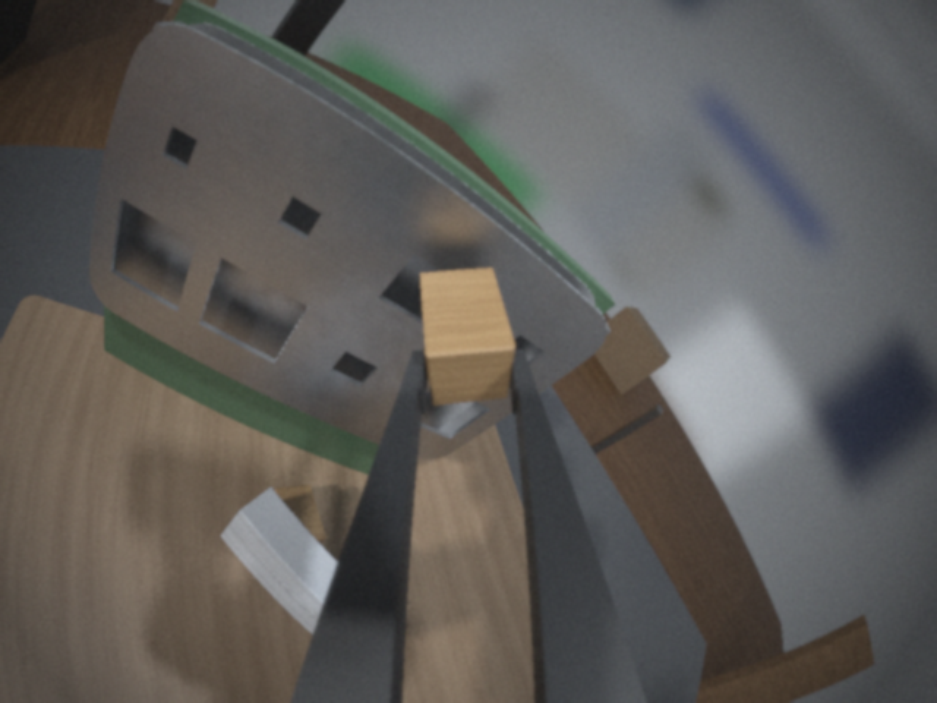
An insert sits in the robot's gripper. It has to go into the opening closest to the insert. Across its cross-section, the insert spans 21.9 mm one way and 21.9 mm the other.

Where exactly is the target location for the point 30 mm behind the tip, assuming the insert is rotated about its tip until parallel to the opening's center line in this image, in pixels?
(460, 364)
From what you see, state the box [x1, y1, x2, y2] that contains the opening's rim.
[377, 254, 467, 327]
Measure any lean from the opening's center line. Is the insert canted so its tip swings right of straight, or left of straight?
Left
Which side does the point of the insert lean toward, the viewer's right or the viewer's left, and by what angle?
The viewer's left, 4°
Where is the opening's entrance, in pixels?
(421, 293)
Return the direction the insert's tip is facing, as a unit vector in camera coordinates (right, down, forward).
[-0.13, -0.74, 0.66]
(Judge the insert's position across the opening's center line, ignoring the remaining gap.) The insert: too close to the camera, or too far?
Too close
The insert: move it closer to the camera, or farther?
Farther
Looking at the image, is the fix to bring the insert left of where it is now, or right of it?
The fix is to bring it left.
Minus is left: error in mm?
11.8 mm
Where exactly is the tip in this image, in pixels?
(456, 296)
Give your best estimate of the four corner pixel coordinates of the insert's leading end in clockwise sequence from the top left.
(422, 273), (490, 268), (487, 317), (427, 323)
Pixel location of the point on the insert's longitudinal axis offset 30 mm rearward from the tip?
(469, 368)
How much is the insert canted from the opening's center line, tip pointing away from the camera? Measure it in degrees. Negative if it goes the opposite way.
-4
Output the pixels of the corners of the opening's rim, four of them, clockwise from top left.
(414, 254), (467, 288), (428, 327), (377, 298)
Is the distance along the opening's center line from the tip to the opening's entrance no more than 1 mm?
No
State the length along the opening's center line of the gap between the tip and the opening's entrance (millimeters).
10.4 mm
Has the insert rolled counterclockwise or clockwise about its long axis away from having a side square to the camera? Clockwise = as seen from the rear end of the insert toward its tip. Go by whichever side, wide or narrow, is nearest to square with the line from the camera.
Clockwise
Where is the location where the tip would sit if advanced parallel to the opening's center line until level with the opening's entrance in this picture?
(455, 279)
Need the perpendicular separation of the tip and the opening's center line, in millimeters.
13.2 mm
